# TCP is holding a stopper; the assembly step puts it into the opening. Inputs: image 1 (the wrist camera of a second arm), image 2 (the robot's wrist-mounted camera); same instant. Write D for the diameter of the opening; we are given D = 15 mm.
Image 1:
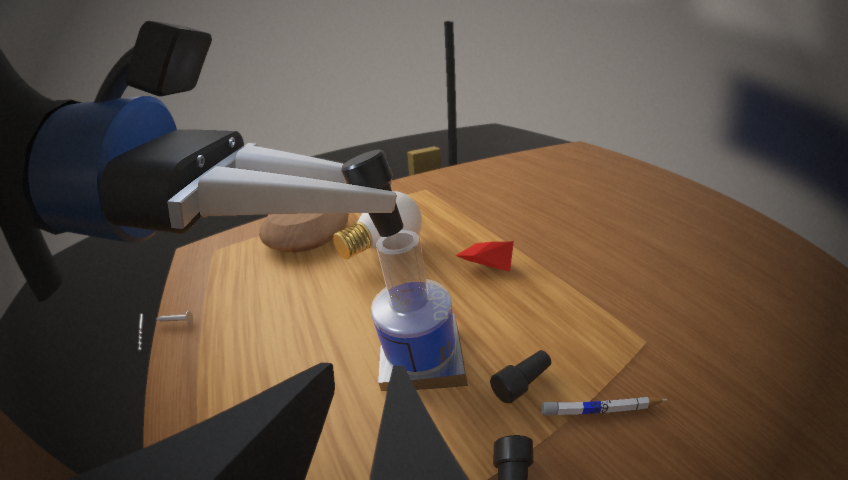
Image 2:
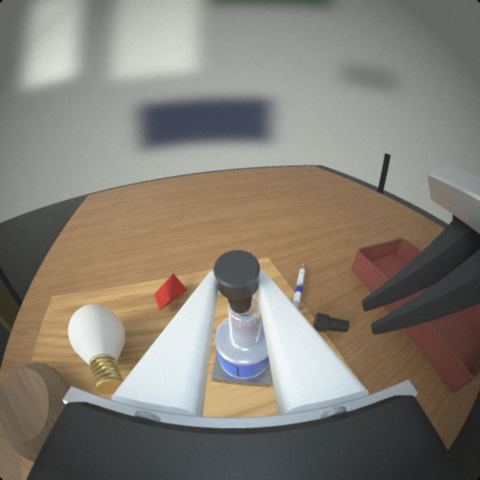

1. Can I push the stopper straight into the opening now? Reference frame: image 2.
Not yet. Swing the stopper's rear end 2 deg right and 11 deg to the far side, pivoting on its tip. Move the stopper 3.1 mm right and 2.0 mm to the far side. Then guide it straight in.
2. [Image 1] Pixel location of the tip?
x=391, y=229
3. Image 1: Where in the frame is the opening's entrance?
x=397, y=240
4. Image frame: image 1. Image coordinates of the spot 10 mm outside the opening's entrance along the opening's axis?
x=394, y=222
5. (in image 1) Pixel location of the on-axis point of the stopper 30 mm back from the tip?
x=367, y=172
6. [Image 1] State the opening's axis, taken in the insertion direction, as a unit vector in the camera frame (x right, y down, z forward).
[0.12, 0.85, 0.52]
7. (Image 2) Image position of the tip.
x=240, y=303
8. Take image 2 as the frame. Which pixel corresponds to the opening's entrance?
x=245, y=305
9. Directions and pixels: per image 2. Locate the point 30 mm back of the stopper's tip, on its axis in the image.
x=237, y=275
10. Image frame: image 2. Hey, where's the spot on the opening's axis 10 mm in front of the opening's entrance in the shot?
x=246, y=295
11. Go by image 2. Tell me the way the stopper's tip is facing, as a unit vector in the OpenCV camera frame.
[0.05, 0.68, 0.73]
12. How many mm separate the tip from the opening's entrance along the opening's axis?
4.8 mm
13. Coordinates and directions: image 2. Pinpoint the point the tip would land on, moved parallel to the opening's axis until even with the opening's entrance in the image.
x=240, y=308
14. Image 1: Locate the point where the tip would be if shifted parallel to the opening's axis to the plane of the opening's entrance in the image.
x=393, y=238
